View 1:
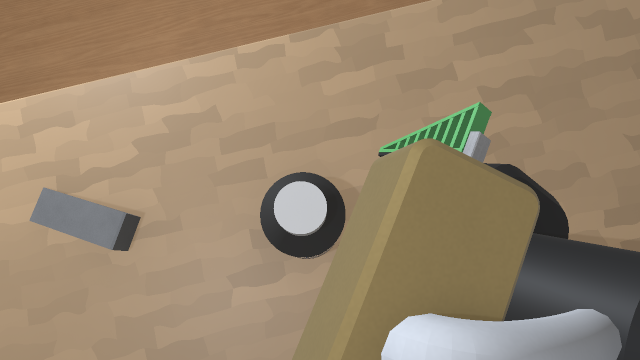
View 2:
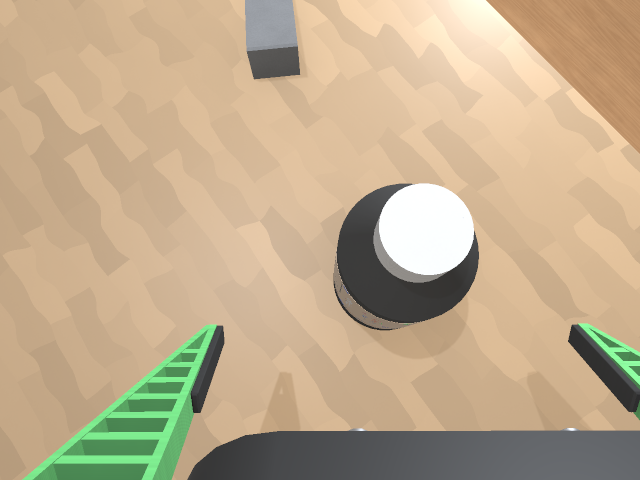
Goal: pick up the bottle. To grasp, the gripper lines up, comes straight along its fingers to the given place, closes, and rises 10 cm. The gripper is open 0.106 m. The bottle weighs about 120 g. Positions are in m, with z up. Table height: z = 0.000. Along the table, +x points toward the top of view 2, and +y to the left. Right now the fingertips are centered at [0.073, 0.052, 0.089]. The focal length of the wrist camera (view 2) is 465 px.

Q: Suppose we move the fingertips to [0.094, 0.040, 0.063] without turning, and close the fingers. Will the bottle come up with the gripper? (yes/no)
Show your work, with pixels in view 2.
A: Open fingertips: [272, 279] and [557, 278]
Their height above the table: 0.063 m
Way in: clear.
The fingers overlap it by 0.020 m from their tips.
Width at the pads: 0.048 m
Once gripped, the pads press on it about 20° from head-on.
Weight: about 120 g
Center of mass: [396, 264]
The pads can hold that.
Answer: yes

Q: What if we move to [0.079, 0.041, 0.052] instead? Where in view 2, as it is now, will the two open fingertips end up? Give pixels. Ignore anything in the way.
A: [271, 320] and [544, 319]

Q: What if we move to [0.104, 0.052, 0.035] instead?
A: [253, 267] and [496, 266]
